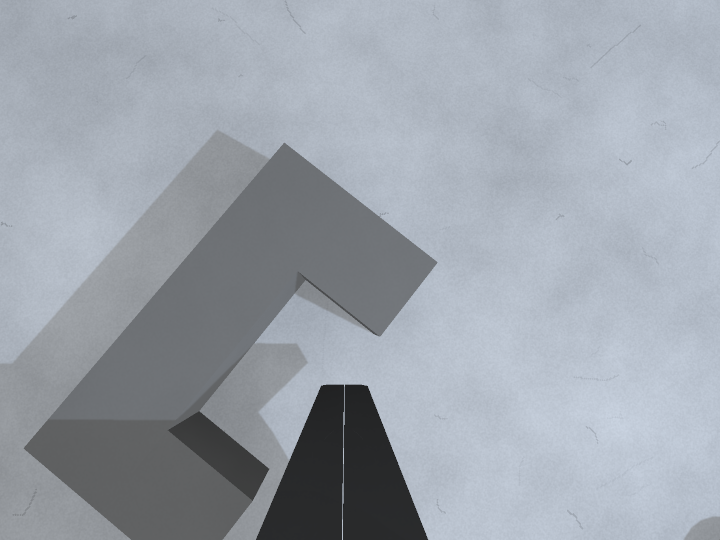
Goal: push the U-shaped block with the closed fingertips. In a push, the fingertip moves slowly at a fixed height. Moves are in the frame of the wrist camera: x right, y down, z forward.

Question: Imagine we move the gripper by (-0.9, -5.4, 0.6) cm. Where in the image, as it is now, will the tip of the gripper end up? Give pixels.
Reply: (315, 214)

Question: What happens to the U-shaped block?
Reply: It slides, and turns counterclockwise by about 25° (seen from above).
